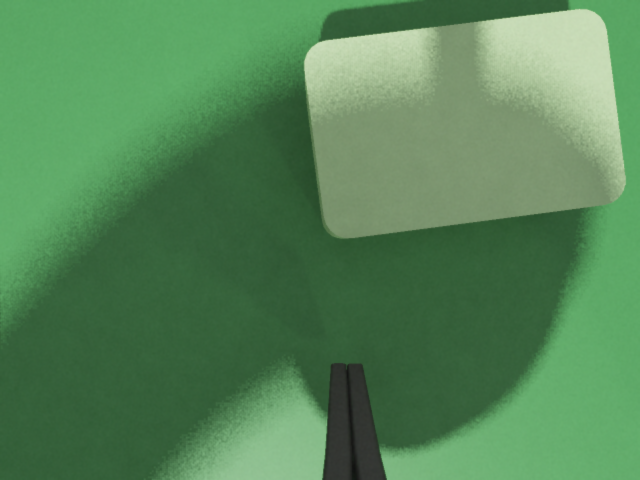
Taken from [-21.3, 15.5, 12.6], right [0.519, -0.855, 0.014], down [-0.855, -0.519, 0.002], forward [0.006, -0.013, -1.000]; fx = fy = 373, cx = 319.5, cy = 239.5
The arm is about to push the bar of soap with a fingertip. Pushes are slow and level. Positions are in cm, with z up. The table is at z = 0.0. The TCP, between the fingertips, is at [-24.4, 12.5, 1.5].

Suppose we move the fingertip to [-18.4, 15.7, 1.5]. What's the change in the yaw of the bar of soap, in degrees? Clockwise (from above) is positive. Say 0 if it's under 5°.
27
